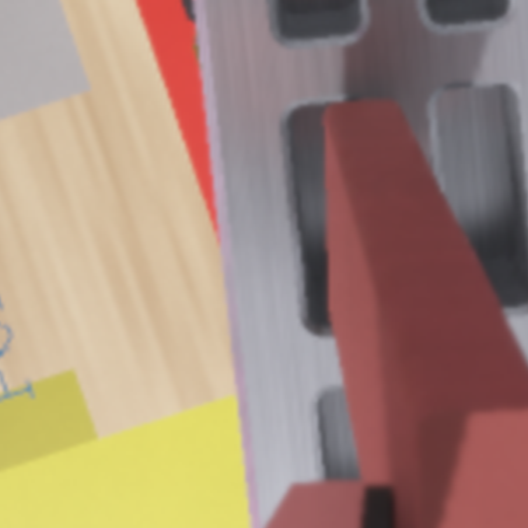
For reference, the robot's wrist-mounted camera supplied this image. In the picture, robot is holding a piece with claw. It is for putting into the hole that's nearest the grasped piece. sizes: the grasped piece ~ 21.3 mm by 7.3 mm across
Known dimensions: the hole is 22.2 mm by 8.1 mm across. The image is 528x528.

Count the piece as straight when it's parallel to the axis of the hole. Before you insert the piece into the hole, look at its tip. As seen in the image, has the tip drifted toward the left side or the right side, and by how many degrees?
The left side, 3 degrees
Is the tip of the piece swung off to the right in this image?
No.
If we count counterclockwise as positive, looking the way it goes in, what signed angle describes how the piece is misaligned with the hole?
-4°
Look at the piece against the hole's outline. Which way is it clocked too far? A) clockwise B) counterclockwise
A
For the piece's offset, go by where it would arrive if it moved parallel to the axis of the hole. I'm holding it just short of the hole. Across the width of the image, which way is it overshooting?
To the right.
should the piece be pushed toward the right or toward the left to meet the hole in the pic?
toward the left
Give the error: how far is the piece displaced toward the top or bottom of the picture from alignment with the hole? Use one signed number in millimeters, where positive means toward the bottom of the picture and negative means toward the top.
-1.6 mm
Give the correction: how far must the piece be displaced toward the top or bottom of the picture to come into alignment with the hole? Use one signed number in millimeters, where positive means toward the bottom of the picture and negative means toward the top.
+1.6 mm
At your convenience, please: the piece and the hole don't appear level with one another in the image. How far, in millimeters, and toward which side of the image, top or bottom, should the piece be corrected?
Toward the bottom, 1.6 mm
